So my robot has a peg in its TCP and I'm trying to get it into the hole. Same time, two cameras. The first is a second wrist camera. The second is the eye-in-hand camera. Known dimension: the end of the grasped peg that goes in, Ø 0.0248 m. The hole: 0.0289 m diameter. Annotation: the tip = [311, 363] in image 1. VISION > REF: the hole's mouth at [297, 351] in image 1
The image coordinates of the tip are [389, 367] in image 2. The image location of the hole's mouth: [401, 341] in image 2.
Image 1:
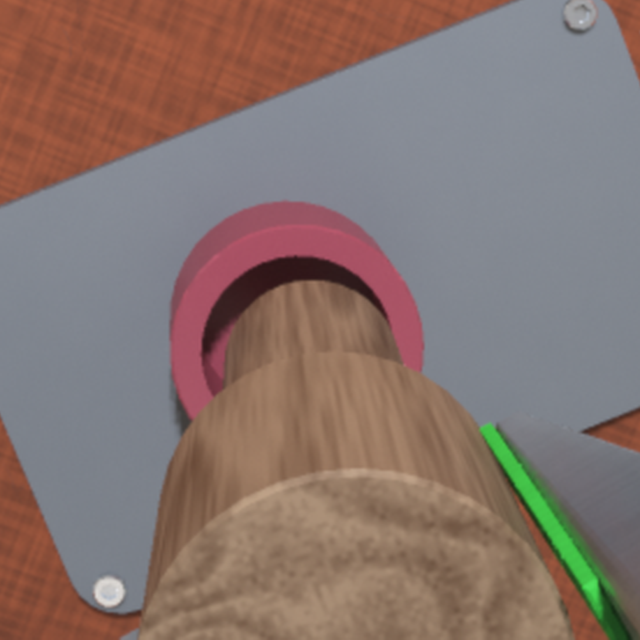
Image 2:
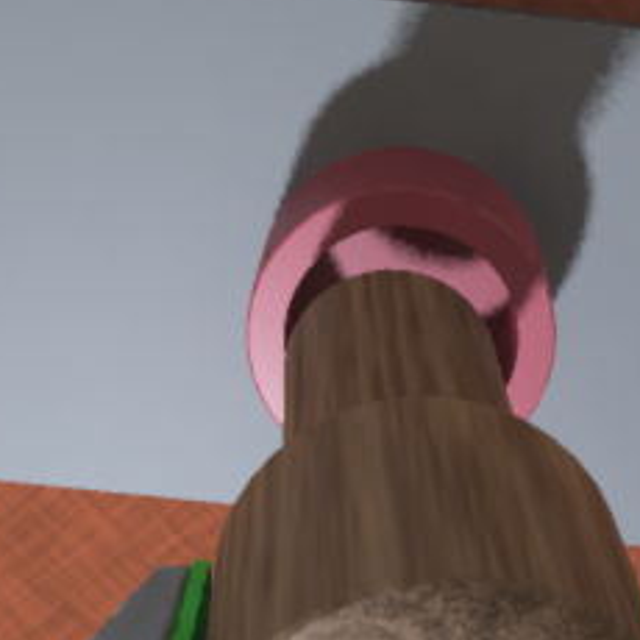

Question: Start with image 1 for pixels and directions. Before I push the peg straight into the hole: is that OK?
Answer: Not yet. Swing the peg's tail end 3 degrees to the right, pivoting on its tip. Then guide it straight in.
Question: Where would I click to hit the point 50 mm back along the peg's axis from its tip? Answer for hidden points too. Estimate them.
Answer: [330, 499]
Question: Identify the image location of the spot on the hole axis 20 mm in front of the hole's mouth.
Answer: [310, 390]
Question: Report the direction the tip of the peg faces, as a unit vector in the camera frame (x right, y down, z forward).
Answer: [0.00, -0.10, 0.99]
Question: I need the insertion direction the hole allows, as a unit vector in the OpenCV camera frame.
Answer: [-0.05, -0.09, 0.99]
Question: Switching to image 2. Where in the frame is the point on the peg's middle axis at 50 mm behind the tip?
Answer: [415, 557]
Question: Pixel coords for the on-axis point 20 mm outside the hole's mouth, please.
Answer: [400, 399]
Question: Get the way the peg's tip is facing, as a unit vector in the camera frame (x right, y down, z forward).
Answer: [-0.07, -0.45, 0.89]
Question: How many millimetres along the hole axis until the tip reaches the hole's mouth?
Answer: 9.3 mm
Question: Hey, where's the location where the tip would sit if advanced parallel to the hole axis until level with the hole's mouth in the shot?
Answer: [390, 342]
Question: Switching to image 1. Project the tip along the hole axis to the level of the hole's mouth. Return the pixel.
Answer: [305, 346]
